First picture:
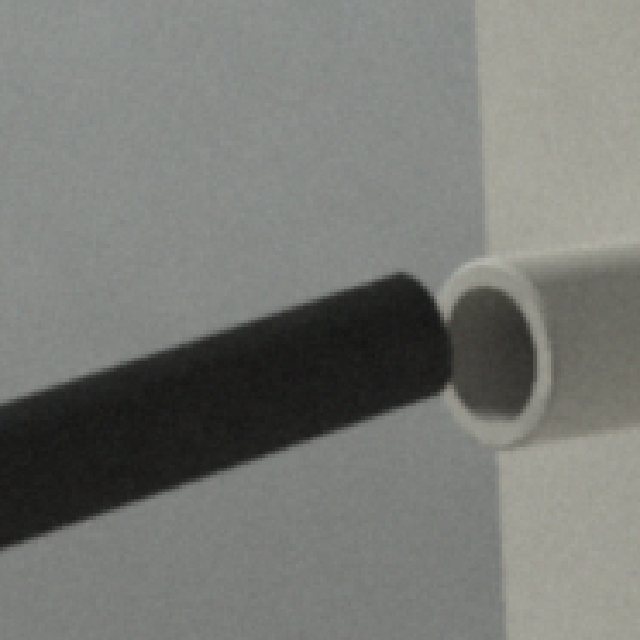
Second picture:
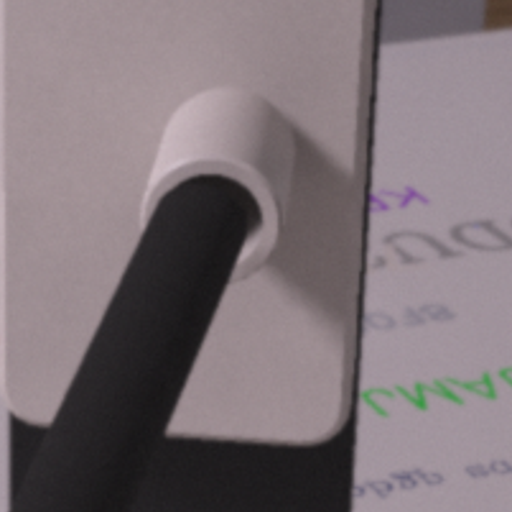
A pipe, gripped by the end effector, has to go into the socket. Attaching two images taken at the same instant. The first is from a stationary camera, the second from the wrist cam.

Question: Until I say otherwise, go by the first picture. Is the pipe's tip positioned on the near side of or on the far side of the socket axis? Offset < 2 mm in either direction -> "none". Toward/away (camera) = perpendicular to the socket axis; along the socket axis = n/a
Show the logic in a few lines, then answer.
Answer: The first picture: tip at [415, 334], socket at [490, 355]
The second picture: tip at [200, 224], socket at [210, 222]
Let g be the gap along the axis, d the offset away from the first picture's camera, and s the offset downward in the first picture
s ≈ -2.1 mm
In the first picture it looks 4.5 mm out along the axis: 0.76 g + 0.65 d = 4.5
In the second picture it looks -0.8 mm across the axis (right is positive): -0.94 d + 0.35 s = -0.8
Solving: g = 5.9 mm, d = 0.1 mm
Final answer: none
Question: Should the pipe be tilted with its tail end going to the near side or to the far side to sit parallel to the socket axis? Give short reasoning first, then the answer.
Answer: Tip at [415, 334]
20 mm back along its center line: [144, 427]
If it were straight, that would be at [160, 373]
The difference has a component of 31.4 px to the far side
At about 9.61 px/mm, that's 31.4 / 9.61 = 3.3 mm
Its tail end leans asin(3.3 / 20) = 9° that way, so its tip points to the near side
Final answer: near side
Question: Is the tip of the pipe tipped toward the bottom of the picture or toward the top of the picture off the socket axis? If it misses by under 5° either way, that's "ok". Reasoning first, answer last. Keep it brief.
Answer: Tip at [415, 334]
20 mm back along its center line: [144, 427]
If it were straight, that would be at [160, 373]
The difference has a component of 51.3 px toward the bottom of the picture
At about 16.48 px/mm, that's 51.3 / 16.48 = 3.1 mm
Its tail end leans asin(3.1 / 20) = 9° that way, so its tip points toward the top of the picture
Final answer: up
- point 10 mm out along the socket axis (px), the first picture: [370, 374]
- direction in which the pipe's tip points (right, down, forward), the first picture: [0.77, -0.30, 0.56]
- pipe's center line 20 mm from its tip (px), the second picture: [142, 352]
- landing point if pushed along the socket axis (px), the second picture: [206, 200]
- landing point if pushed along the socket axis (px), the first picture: [484, 324]
